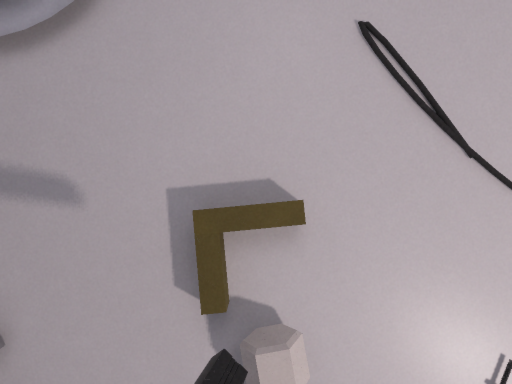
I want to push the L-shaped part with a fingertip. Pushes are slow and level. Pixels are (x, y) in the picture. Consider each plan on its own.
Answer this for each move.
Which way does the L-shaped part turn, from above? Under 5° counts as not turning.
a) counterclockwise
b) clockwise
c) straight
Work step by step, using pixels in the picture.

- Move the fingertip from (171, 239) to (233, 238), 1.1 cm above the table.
Center of mass: (234, 238)
The line of the push goes through the center of mass.
That leaves almost no lever to turn it.
Answer: c

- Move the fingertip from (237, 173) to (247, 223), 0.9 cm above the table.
Center of mass: (234, 238)
Looking along the push, its line passes 1.2 cm left of the center of mass.
Pushing on the left turns it clockwise.
Answer: b

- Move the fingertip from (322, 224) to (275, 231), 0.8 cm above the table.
Center of mass: (234, 238)
The line of the push goes through the center of mass.
That leaves almost no lever to turn it.
Answer: c

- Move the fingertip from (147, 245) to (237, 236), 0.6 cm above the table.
Center of mass: (234, 238)
Looking along the push, its line passes 0.1 cm left of the center of mass.
That leaves almost no lever to turn it.
Answer: c

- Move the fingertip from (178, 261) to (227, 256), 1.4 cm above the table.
Center of mass: (234, 238)
Looking along the push, its line passes 1.4 cm right of the center of mass.
Pushing on the right turns it counterclockwise.
Answer: a
